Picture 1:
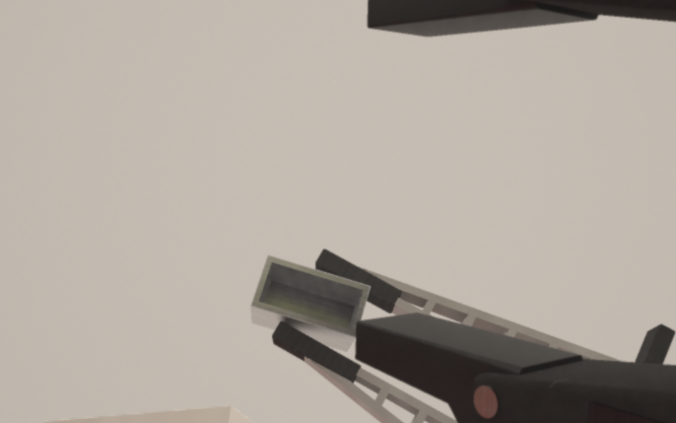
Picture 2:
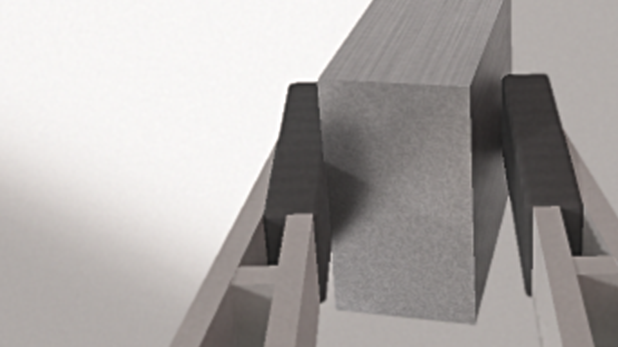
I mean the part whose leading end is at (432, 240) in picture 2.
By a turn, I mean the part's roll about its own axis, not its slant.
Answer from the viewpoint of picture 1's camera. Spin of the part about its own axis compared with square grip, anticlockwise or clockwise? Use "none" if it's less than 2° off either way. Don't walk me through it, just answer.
Anticlockwise
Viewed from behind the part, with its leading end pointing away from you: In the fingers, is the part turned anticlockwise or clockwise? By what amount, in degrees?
Clockwise, 12.9°
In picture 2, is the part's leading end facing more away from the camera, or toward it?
Away
